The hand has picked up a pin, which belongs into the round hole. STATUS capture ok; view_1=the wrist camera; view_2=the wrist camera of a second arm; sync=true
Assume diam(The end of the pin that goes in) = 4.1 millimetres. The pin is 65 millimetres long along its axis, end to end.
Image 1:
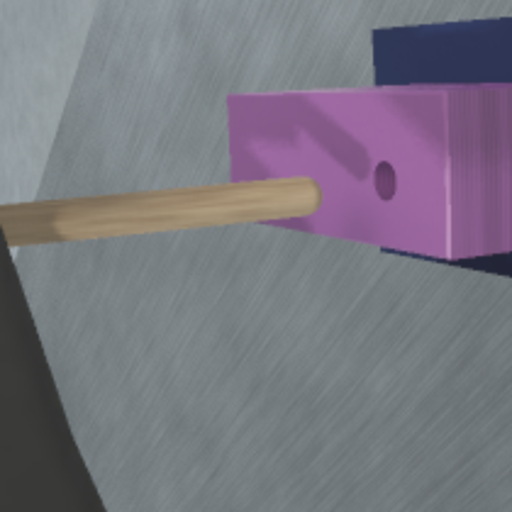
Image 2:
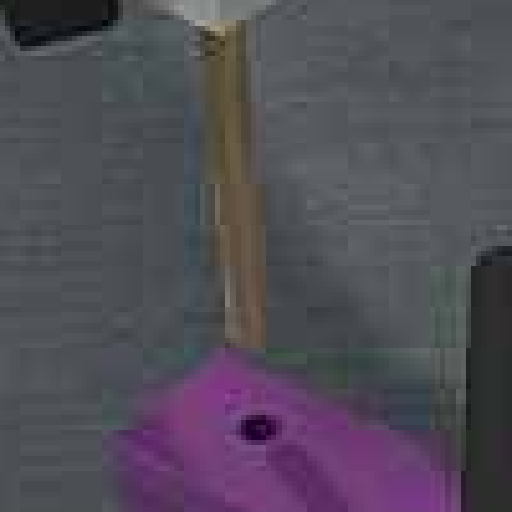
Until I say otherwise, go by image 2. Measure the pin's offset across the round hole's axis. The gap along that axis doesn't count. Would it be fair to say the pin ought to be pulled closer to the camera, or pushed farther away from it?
pulled

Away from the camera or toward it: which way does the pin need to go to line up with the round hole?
toward

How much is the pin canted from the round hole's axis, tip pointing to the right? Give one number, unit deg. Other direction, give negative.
0

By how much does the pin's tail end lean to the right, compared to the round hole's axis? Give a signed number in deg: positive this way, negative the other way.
0

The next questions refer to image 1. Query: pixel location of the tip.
(319, 194)

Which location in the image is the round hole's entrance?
(385, 180)

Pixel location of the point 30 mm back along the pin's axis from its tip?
(50, 221)

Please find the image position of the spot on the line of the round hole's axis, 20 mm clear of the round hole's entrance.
(224, 196)

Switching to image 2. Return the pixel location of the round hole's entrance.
(259, 428)

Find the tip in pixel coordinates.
(252, 349)

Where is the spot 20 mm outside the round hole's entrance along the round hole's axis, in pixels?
(242, 259)

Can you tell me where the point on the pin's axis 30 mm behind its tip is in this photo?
(225, 73)

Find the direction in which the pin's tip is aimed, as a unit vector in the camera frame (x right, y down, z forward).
[0.00, 0.65, 0.76]

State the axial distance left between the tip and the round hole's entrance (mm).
8.9 mm

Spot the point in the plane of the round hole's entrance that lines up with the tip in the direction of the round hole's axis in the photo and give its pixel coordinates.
(259, 422)

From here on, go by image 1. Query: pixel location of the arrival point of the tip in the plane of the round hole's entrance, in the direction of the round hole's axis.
(388, 187)

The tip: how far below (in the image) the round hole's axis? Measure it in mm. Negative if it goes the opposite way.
0.8

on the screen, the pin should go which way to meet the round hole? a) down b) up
b

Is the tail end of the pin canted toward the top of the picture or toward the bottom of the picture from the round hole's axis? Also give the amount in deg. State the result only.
0 degrees
